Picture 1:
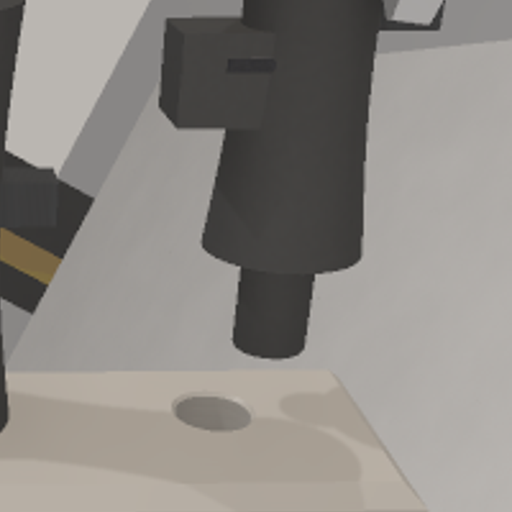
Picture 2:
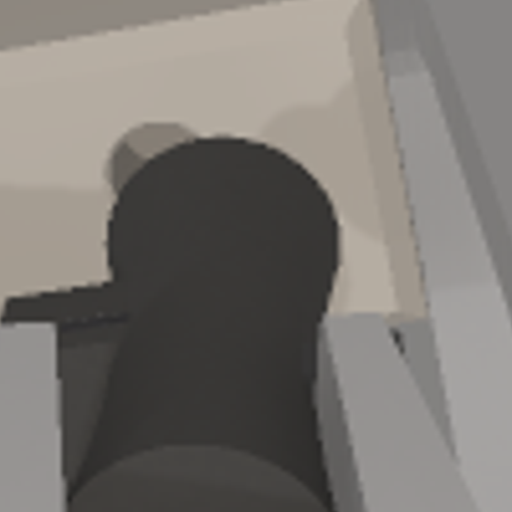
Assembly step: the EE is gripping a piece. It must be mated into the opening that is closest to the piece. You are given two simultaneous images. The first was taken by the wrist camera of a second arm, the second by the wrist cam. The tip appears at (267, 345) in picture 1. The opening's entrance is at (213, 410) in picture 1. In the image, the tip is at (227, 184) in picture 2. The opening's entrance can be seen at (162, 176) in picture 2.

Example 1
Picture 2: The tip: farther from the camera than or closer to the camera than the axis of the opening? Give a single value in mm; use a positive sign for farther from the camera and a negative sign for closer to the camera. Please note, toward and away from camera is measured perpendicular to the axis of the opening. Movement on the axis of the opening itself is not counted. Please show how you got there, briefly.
Picture 2: tip at (227, 184), opening at (162, 176)
Picture 1: tip at (267, 345), opening at (213, 410)
Let g be the gap along the axis, d the offset away from picture 2's camera, and s the offset to the right in picture 2
s ≈ 4.5 mm
In picture 2 it looks 0.1 mm out along the axis: 0.42 g + 0.91 d - 0.03 s = 0.1
In picture 1 it looks 7.1 mm out along the axis: 0.88 g - 0.48 d + 0.01 s = 7.1
Solving: g = 6.5 mm, d = -2.7 mm
=> -2.7

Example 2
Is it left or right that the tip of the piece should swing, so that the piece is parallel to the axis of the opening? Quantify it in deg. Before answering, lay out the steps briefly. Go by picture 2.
Tip at (227, 184)
30 mm back along its center line: (212, 383)
If it were straight, that would be at (217, 405)
The difference has a component of 6.9 px left
At about 17.66 px/mm, that's 6.9 / 17.66 = 0.4 mm
Its back end leans asin(0.4 / 30) = 1° that way, so its tip points right
=> Left, 1°

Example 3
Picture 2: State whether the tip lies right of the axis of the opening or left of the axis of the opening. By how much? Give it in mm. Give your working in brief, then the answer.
Tip at (227, 184), opening at (162, 176)
Gap along the axis ≈ 6.6 mm
Pushed straight in, it lands at (229, 145)
Its miss has a component of 64.5 px right
Scale that way ≈ 14.28 px/mm
Offset = 64.5 / 14.28 = 4.5 mm
=> Right, 4.5 mm

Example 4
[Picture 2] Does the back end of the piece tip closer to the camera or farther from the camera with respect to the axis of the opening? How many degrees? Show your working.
Tip at (227, 184)
30 mm back along its center line: (212, 383)
If it were straight, that would be at (217, 405)
The difference has a component of 20.7 px closer to the camera
At about 15.37 px/mm, that's 20.7 / 15.37 = 1.3 mm
Its back end leans asin(1.3 / 30) = 2° that way, so its tip points farther from the camera
=> Closer, 2°
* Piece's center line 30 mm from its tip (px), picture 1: (307, 39)
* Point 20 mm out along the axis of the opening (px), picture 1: (236, 224)
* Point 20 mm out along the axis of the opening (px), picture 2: (149, 307)
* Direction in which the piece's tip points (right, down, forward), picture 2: [0.11, -0.37, 0.92]
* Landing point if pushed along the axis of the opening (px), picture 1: (259, 403)
